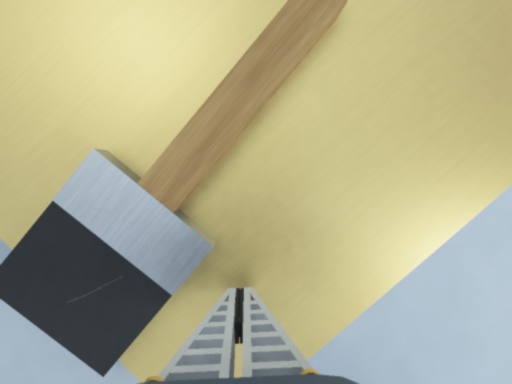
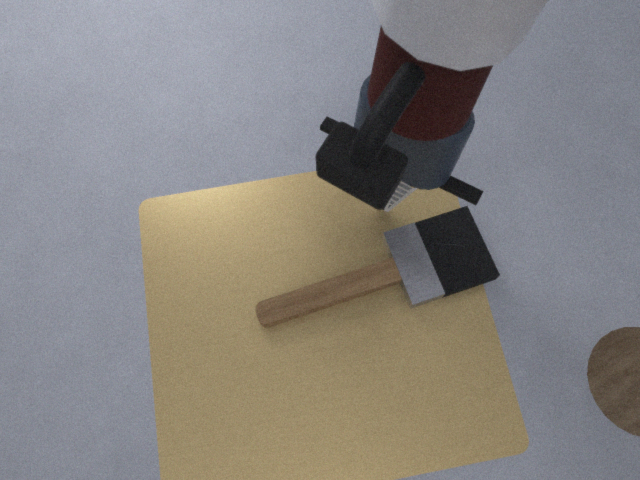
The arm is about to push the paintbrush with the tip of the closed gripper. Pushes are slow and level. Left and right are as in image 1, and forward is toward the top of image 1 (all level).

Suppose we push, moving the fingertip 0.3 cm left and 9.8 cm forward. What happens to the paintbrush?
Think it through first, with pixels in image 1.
The push goes from [240, 297] to [231, 55].
In image 1, it goes mostly up.
The center of mass is at [154, 202].
The push's line passes right of the center of mass.
Pushing up, right of the center of mass, turns it counterclockwise.
Answer: It slides, and turns counterclockwise by about 15° (seen from above).
